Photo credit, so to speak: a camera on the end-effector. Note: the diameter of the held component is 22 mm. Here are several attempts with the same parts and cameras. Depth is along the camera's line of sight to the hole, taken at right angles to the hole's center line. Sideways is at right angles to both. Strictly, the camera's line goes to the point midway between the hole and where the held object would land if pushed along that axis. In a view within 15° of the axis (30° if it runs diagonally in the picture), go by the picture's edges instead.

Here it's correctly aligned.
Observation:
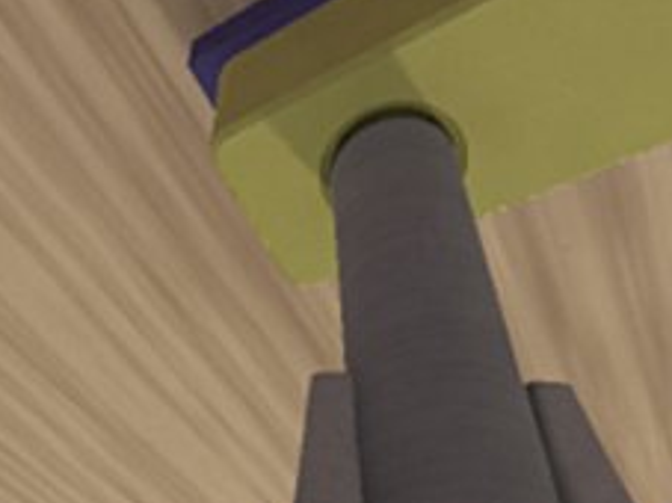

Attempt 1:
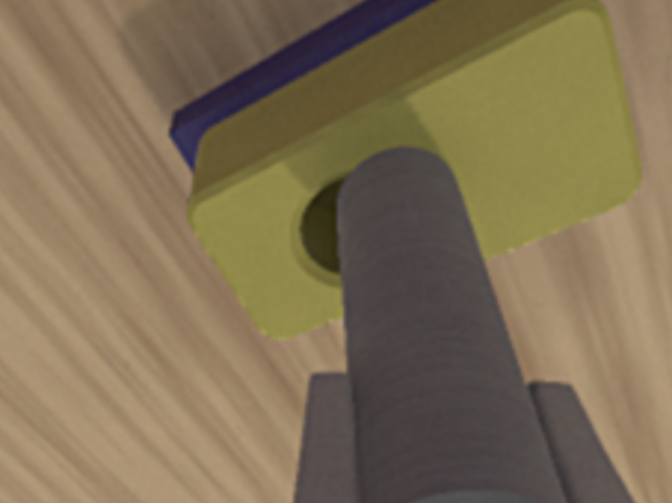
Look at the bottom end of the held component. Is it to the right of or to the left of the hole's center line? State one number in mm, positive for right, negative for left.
7.9

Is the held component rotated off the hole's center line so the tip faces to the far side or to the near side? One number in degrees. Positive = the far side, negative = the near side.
2
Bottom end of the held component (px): (397, 204)

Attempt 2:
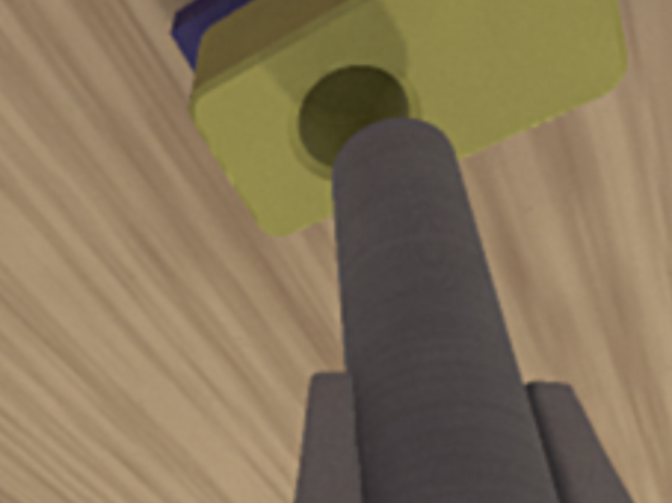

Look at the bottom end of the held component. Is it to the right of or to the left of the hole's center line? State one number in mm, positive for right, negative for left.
5.8

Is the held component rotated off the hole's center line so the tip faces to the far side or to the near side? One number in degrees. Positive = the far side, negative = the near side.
0
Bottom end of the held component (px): (393, 175)

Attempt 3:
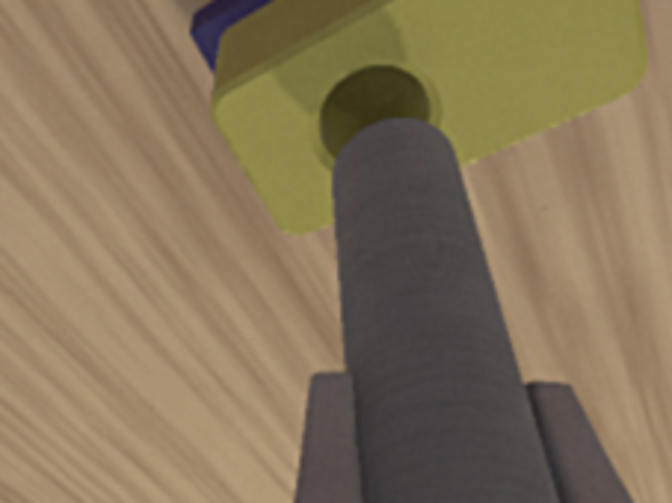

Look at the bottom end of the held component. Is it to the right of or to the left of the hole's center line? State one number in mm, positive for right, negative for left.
1.8

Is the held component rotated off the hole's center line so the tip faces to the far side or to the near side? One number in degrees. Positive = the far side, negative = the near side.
0
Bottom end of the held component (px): (393, 176)

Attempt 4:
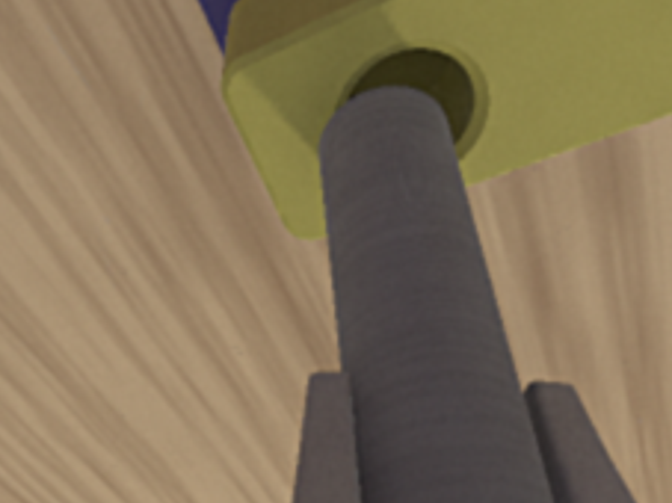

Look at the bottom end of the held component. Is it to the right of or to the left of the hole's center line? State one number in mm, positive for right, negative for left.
-5.3

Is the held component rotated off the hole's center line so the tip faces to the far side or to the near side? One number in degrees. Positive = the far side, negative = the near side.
-7
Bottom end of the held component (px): (382, 145)

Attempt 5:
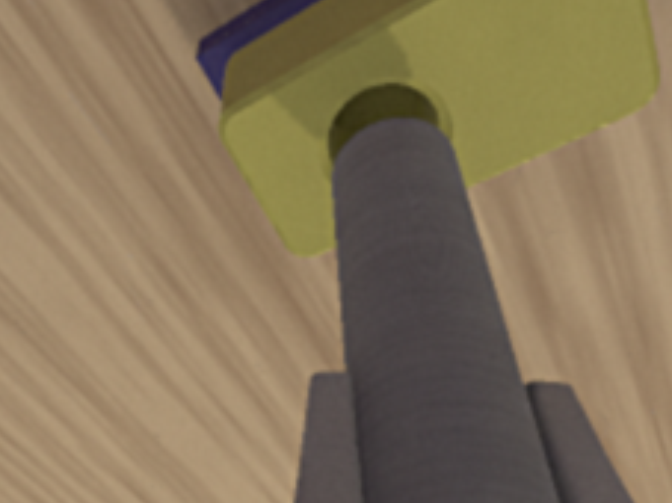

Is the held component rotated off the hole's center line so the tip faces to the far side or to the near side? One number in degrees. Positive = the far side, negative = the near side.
-3
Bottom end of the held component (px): (393, 176)

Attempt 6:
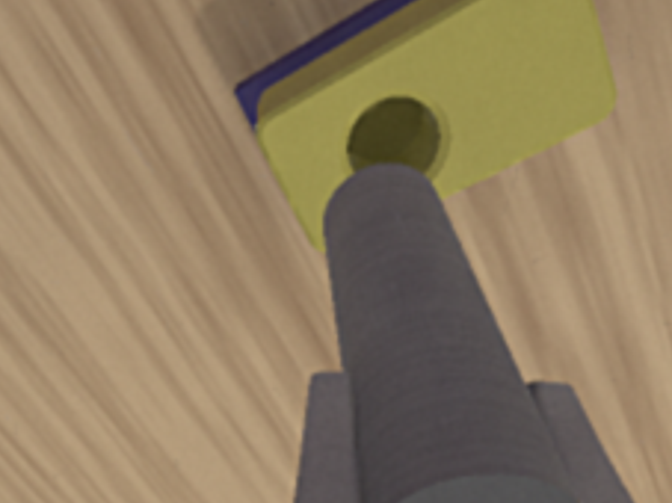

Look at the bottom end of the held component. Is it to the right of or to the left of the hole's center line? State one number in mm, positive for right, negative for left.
-8.1

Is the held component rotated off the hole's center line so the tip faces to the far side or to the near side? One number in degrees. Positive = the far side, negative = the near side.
-4
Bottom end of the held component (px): (381, 220)

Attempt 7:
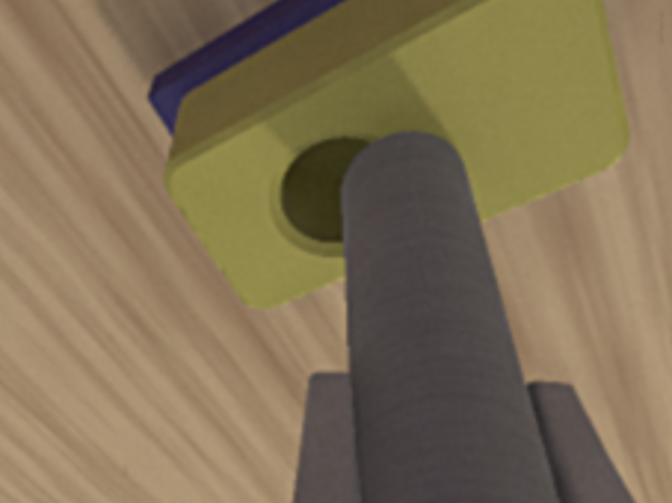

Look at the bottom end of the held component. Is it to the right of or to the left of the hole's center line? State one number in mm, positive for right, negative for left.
11.6
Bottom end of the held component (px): (403, 189)
